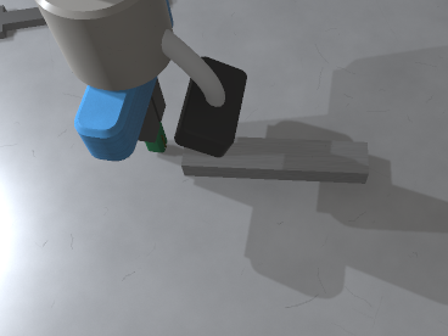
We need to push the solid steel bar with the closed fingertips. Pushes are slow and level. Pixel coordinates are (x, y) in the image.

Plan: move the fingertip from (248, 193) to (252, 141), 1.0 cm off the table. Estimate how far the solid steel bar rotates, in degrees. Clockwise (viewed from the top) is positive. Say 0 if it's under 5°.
27
